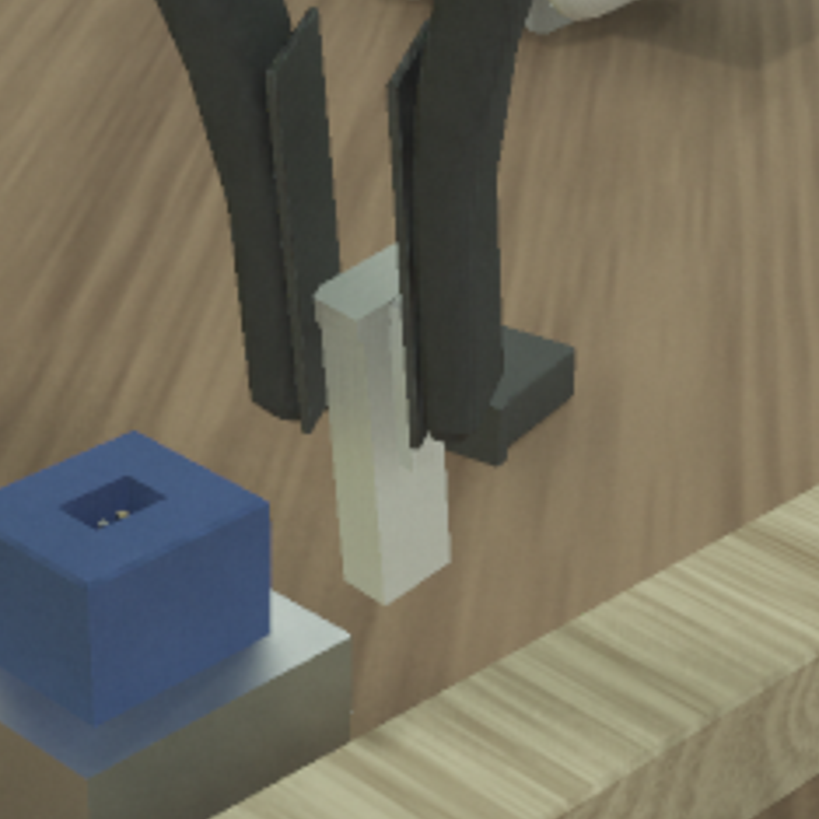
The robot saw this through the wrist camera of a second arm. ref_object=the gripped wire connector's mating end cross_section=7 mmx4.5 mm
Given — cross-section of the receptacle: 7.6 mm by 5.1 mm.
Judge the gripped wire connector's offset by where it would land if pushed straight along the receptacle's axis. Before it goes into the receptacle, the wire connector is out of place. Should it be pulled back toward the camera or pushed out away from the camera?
Pushed out
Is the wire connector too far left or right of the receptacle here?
right
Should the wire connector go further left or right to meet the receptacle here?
left
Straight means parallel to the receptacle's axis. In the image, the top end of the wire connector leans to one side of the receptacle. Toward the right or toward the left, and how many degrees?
Toward the left, 5.0°
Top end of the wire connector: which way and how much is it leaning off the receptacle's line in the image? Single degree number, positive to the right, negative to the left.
-5.0°
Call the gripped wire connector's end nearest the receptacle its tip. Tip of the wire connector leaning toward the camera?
No
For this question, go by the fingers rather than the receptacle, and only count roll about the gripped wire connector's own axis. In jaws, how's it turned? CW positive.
+29.3°
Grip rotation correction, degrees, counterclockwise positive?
+29.3°
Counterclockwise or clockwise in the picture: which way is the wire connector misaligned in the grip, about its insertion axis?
clockwise
